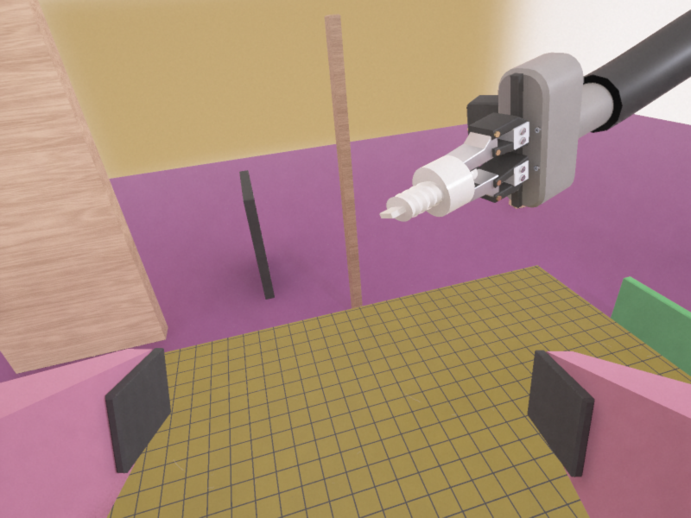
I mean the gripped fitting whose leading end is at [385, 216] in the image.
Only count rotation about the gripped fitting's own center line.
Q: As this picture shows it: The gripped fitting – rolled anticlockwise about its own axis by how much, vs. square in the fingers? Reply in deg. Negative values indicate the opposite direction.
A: +22
